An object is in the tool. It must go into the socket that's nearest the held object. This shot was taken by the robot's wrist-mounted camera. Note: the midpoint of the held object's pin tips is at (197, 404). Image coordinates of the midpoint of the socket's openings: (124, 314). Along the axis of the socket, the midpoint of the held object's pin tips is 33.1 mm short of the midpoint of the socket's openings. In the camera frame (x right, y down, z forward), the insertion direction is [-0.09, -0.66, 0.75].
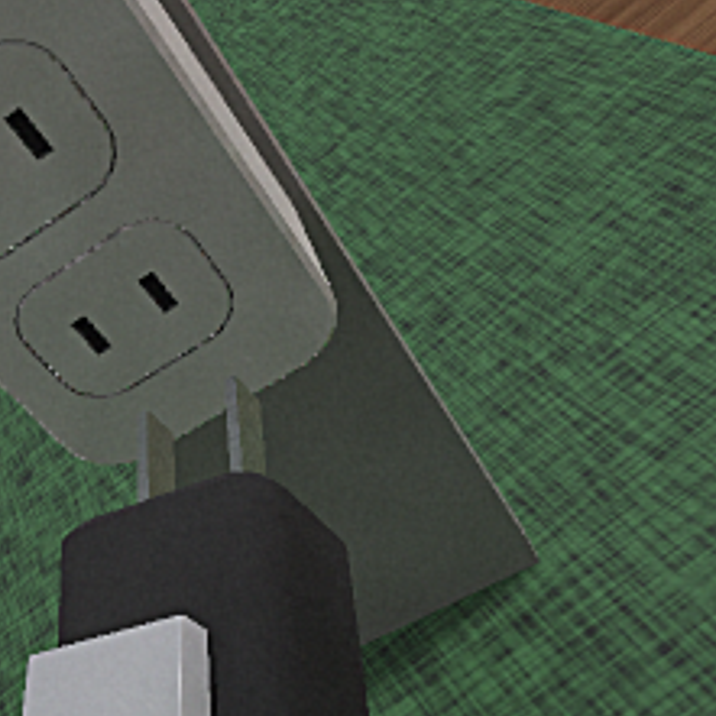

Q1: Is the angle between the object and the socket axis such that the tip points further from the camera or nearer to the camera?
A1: nearer
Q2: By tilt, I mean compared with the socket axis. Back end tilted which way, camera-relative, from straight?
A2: Away from the camera.
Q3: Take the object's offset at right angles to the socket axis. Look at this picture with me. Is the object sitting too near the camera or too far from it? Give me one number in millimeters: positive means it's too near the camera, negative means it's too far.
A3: +7 mm
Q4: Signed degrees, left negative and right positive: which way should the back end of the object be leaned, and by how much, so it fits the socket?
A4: +7.9°
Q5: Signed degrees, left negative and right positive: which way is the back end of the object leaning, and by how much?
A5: -7.9°
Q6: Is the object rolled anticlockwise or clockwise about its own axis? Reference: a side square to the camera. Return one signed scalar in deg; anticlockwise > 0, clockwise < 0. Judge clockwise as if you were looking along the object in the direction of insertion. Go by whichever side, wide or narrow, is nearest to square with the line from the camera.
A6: +29.1
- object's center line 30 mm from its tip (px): (208, 626)
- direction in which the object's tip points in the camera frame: [0.00, -0.84, 0.54]
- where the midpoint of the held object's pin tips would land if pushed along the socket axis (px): (165, 267)
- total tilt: 16.7°
